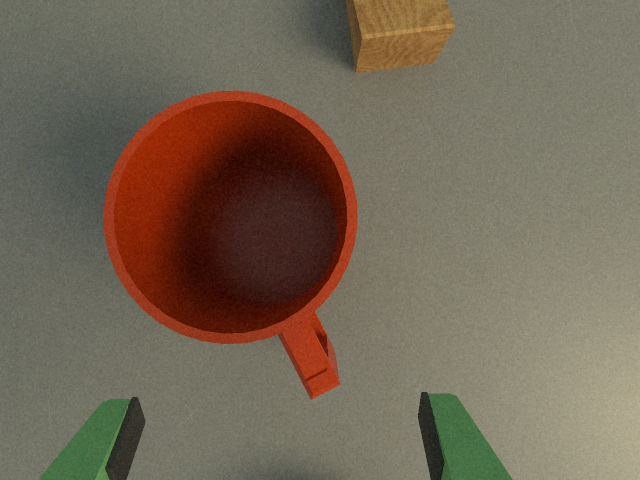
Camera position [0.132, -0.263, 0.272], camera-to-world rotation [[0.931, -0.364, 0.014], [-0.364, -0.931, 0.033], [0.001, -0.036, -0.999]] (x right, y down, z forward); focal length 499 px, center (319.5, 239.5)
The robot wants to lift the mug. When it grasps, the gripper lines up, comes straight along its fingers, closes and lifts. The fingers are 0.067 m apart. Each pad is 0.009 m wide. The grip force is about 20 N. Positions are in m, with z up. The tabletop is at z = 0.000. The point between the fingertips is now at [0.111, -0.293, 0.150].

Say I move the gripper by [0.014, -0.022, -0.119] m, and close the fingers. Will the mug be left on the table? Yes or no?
Yes
